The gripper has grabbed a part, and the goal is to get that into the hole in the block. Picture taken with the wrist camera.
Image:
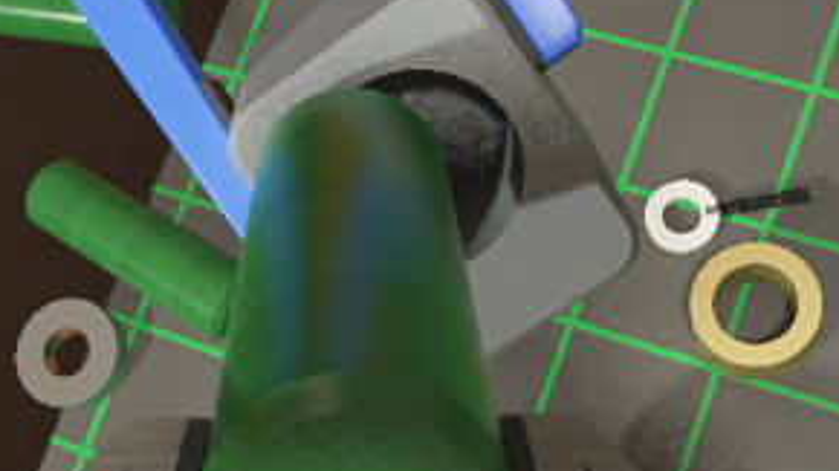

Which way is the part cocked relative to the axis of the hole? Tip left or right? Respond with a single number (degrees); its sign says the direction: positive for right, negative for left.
0
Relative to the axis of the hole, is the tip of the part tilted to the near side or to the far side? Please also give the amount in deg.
Near side, 1°
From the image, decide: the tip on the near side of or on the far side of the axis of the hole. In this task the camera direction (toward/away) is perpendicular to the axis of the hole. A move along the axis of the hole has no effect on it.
Near side
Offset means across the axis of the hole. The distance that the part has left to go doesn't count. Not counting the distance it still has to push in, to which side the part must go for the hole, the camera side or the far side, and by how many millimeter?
To the far side, 1.2 mm.
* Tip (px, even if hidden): [350, 174]
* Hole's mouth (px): [416, 175]
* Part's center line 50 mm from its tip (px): [353, 361]
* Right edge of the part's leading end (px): [427, 168]
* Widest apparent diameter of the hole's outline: 216 px
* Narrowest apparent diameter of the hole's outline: 204 px
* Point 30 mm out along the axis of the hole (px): [429, 268]
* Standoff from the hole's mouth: 1.7 mm
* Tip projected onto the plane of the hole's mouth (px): [350, 170]
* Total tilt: 1°
